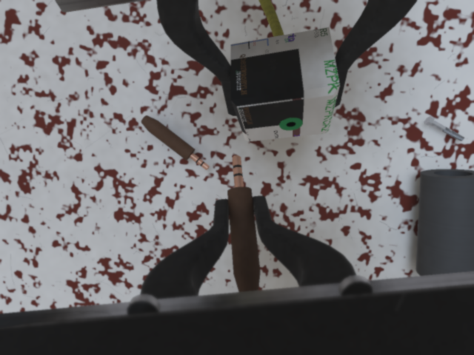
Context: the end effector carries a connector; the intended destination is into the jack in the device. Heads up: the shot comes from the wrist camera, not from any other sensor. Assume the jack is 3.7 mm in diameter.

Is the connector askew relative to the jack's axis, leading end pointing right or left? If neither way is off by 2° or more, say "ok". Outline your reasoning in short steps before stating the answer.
Leading end at (236, 156)
30 mm back along its center line: (243, 233)
If it were straight, that would be at (237, 233)
The difference has a component of 5.9 px right
At about 2.81 px/mm, that's 5.9 / 2.81 = 2.1 mm
Its tail end leans asin(2.1 / 30) = 4° that way, so its leading end points left
So: Left

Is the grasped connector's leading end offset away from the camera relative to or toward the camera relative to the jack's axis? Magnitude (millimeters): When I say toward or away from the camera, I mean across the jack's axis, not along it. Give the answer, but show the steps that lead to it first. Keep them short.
Leading end at (236, 156), jack at (291, 124)
Gap along the axis ≈ 11.2 mm
Pushed straight in, it lands at (236, 131)
Its miss has a component of 3.4 px away from the camera
Scale that way ≈ 1.32 px/mm
Offset = 3.4 / 1.32 = 2.6 mm
So: Away, 2.6 mm

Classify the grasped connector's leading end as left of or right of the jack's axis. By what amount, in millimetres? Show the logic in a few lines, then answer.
Leading end at (236, 156), jack at (291, 124)
Gap along the axis ≈ 11.2 mm
Pushed straight in, it lands at (236, 131)
Its miss has a component of 55.3 px left
Scale that way ≈ 2.52 px/mm
Offset = 55.3 / 2.52 = 21.9 mm
So: Left, 21.9 mm
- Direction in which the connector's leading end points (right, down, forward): [-0.08, -0.94, 0.34]
